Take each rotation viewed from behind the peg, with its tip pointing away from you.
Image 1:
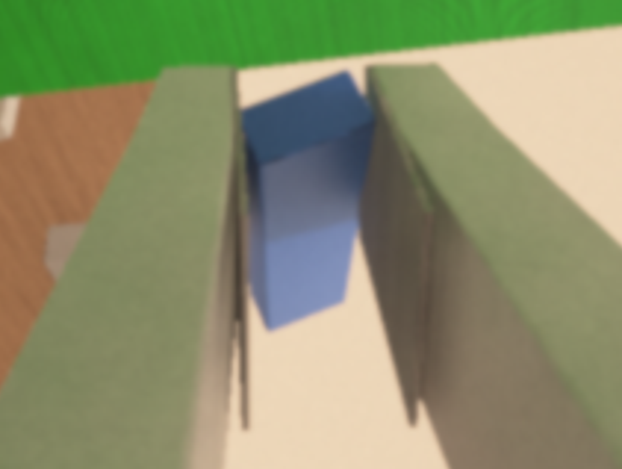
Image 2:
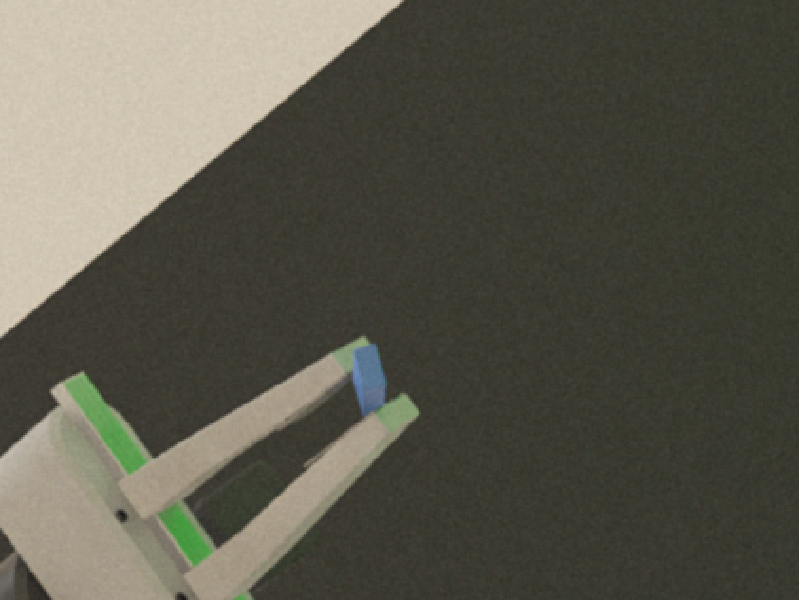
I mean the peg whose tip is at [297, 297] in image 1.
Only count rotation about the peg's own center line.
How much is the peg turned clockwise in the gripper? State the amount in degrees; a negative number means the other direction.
-21
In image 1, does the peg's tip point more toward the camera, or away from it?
away
